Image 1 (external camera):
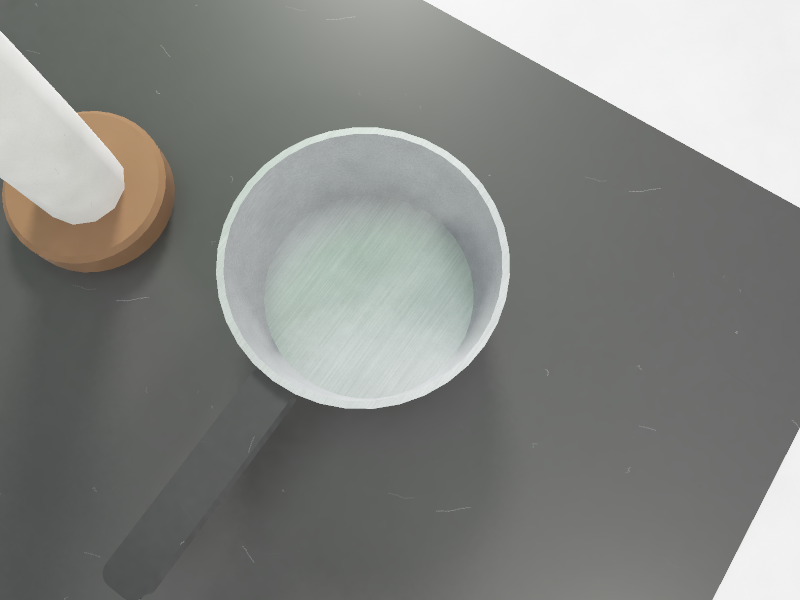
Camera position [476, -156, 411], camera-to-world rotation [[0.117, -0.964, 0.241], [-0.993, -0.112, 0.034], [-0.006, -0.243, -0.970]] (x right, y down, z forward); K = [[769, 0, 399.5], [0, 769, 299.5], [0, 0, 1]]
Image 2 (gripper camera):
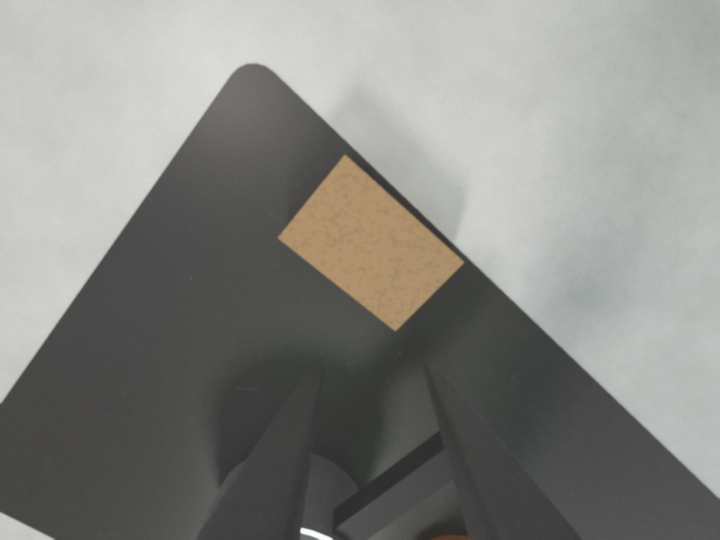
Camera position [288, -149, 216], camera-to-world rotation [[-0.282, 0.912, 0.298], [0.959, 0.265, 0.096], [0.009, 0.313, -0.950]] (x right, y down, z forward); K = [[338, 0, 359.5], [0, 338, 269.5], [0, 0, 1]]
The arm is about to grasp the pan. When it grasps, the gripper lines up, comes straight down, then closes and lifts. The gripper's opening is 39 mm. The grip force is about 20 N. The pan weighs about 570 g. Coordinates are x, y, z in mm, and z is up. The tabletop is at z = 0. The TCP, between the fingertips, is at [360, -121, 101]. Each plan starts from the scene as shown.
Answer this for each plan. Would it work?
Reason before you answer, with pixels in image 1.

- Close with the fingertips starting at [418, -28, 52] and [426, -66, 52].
Open fingertips: [101, 592] and [189, 582]
Their height above the table: 52 mm
Way in: clear.
The fingers overlap it by 8 mm from their tips.
They meet a corner or a slope.
That's too steep for friction to hold.
Answer: No.

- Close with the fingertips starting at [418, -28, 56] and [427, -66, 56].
Open fingertips: [97, 592] and [187, 582]
Their height above the table: 56 mm
Way in: clear.
The fingers overlap it by 5 mm from their tips.
They meet a corner or a slope.
That's too steep for friction to hold.
Answer: No.
